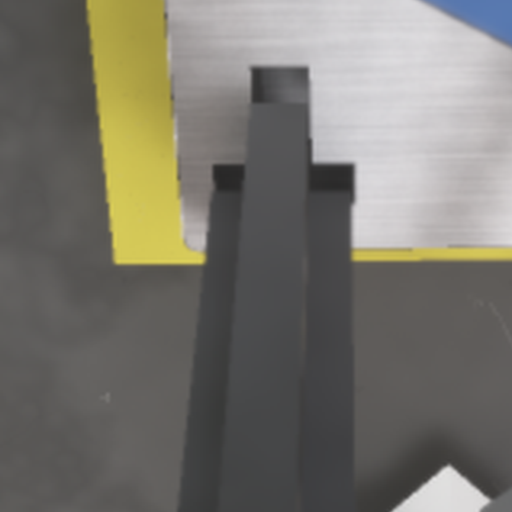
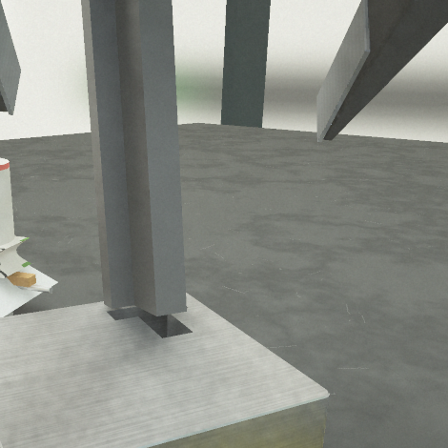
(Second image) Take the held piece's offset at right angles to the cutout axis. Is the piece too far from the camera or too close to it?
Too far from the camera, by 4 mm.
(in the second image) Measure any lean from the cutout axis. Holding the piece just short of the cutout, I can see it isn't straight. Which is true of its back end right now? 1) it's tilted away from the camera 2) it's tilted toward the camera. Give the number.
1
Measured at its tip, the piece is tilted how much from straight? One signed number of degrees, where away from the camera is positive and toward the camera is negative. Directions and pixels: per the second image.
-9°
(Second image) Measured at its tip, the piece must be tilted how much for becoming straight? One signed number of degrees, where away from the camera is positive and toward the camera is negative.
+9°
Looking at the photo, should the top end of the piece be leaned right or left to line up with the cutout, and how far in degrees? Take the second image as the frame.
Right, 4°
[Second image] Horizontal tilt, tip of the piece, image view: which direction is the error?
Right
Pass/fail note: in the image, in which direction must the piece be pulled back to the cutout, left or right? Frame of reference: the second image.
Right
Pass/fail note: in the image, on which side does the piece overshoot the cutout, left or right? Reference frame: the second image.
Left
